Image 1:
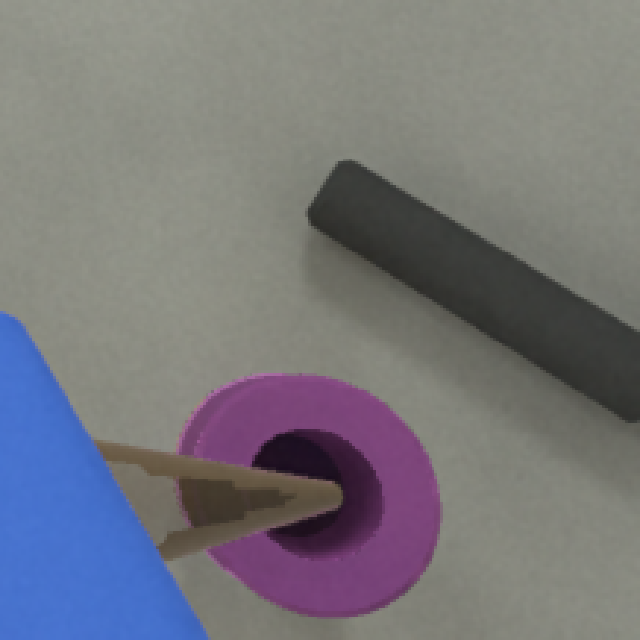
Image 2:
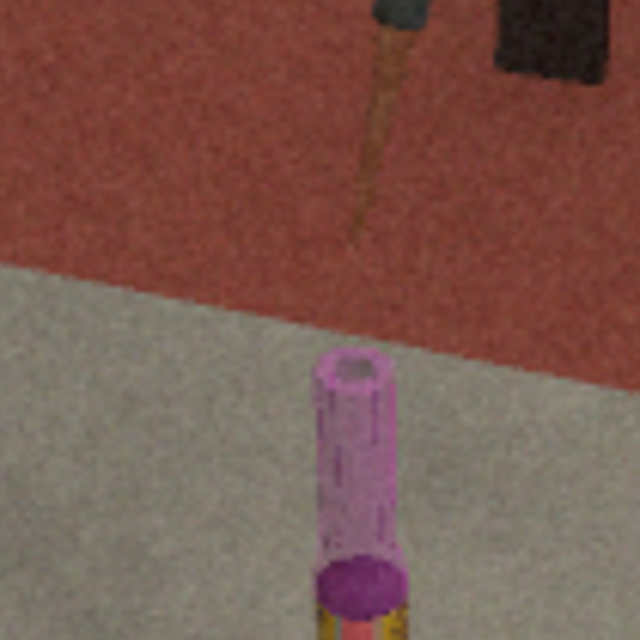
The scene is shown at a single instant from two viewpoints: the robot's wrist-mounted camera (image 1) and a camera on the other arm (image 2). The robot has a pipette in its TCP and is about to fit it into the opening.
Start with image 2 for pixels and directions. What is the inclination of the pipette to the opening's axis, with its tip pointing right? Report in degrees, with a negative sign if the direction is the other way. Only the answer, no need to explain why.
-12
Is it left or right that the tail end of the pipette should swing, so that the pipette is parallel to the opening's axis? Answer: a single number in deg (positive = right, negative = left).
-12
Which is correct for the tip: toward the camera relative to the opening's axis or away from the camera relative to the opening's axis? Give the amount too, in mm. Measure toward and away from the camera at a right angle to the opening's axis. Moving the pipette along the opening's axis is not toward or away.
0 mm
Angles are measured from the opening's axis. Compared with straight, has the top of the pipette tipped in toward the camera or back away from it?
It has tipped 16 degrees back away from the camera.
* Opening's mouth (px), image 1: x=314, y=493
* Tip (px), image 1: x=329, y=495
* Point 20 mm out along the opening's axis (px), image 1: x=334, y=500
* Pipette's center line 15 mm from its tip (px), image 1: x=213, y=501
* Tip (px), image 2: x=352, y=253
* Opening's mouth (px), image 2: x=353, y=368
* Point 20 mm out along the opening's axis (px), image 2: x=350, y=265
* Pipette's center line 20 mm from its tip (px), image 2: x=376, y=131
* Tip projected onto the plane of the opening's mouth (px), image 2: x=356, y=367
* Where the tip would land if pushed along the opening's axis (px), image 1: x=308, y=488
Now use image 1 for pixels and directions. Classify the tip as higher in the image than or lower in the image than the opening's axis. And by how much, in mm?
0 mm
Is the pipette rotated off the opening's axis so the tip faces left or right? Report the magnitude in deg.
20 deg right
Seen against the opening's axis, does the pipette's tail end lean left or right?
Left
